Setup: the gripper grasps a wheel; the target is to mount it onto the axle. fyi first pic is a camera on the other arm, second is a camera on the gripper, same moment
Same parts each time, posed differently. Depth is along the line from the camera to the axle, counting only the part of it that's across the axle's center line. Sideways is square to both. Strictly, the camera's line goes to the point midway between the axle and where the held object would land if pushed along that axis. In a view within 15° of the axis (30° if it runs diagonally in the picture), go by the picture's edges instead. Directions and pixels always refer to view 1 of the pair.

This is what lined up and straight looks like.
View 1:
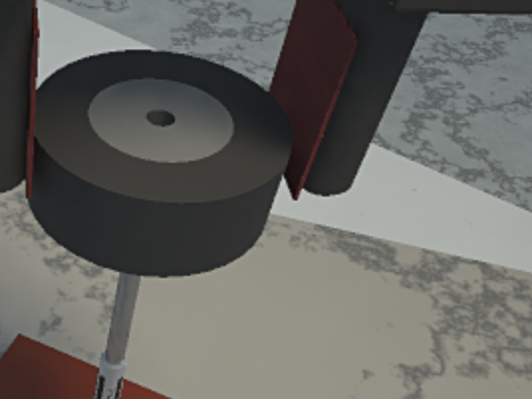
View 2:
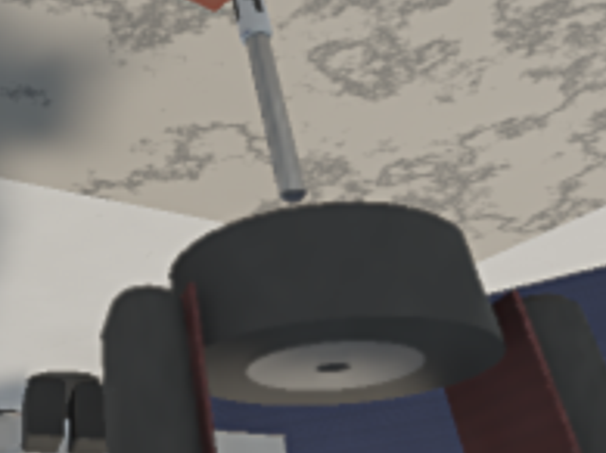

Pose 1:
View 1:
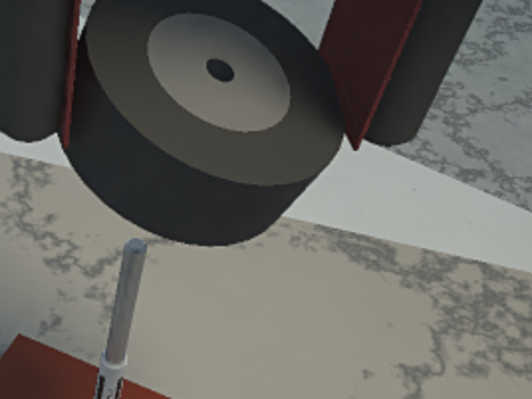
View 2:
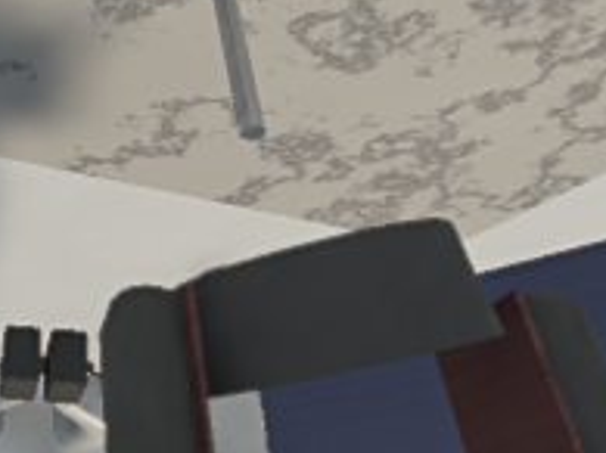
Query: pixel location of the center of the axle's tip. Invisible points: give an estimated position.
(136, 243)
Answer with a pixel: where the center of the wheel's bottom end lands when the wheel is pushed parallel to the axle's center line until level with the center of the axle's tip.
(152, 243)

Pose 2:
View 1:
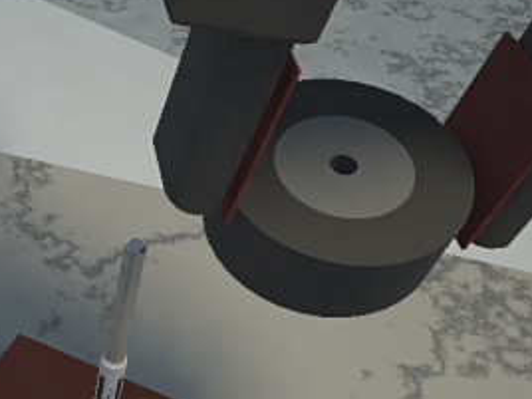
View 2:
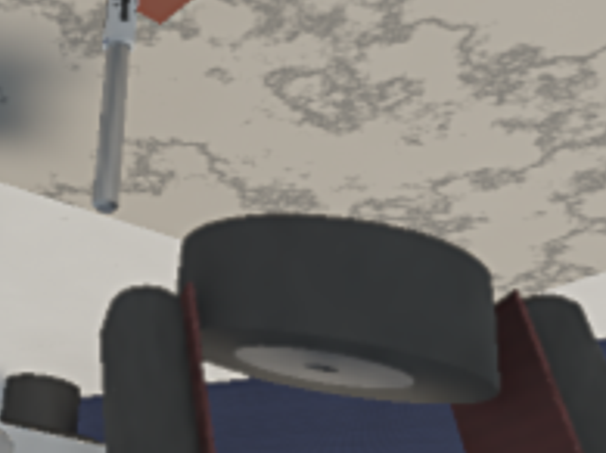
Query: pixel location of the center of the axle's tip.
(136, 243)
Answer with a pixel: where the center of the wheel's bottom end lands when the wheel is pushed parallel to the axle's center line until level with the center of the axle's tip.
(308, 241)

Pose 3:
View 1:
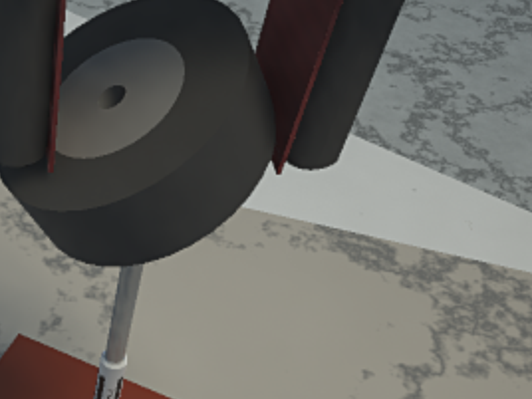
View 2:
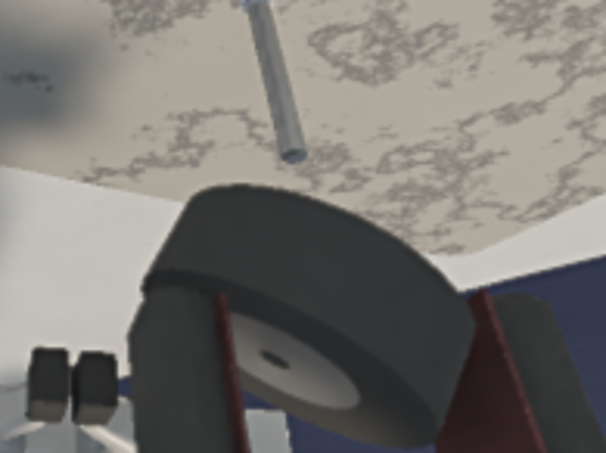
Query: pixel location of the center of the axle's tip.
(136, 243)
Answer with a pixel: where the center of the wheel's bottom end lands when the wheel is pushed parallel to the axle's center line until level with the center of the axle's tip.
(134, 247)
